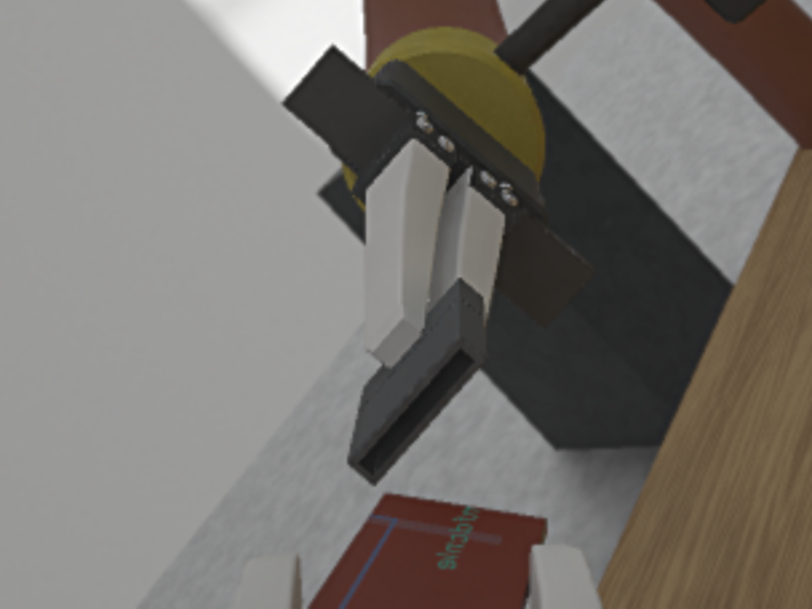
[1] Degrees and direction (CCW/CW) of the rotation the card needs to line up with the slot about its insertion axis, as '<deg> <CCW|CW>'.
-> 48 CCW

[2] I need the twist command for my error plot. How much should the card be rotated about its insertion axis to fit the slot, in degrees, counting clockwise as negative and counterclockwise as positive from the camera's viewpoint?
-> 48°

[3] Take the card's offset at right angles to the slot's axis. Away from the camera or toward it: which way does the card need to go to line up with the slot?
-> toward

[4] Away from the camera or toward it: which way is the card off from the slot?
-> away

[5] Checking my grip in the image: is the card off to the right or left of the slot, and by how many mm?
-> Right, 7.8 mm

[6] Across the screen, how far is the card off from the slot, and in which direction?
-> 7.8 mm to the right

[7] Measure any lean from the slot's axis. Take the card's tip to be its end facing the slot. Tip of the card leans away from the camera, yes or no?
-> Yes

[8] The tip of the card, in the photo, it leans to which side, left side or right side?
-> right

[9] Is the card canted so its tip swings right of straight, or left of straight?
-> Right

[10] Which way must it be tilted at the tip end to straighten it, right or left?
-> left
